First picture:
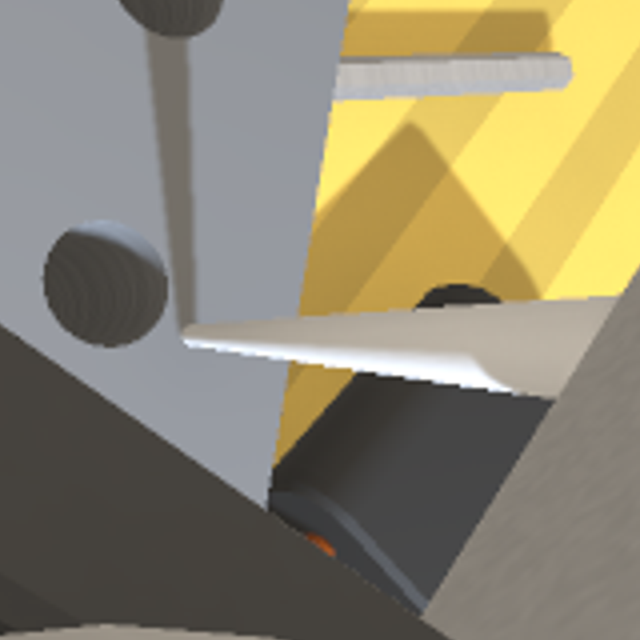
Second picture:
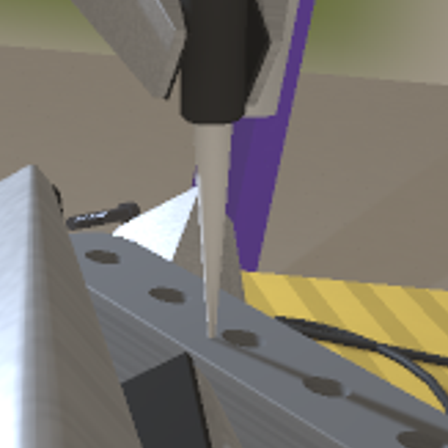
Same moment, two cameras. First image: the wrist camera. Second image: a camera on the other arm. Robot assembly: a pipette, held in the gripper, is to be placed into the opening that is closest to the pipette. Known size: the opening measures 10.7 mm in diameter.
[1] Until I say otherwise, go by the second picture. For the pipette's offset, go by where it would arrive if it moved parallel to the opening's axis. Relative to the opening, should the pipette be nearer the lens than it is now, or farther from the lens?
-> Farther
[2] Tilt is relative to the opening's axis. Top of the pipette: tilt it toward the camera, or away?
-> Away
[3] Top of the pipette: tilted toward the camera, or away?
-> Toward
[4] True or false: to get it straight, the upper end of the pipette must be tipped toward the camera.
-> False
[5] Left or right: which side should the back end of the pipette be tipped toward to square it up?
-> Right
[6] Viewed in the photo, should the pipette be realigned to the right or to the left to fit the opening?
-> Right
